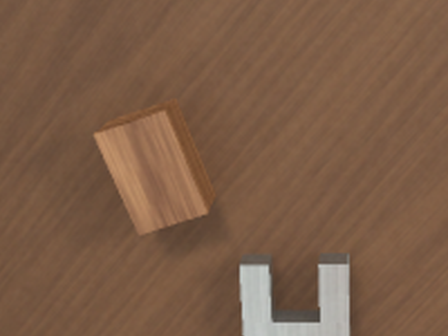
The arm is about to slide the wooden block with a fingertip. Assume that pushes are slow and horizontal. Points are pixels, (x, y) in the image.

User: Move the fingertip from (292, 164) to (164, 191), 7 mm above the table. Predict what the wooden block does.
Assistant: It slides, and turns clockwise by about 50° (seen from above).
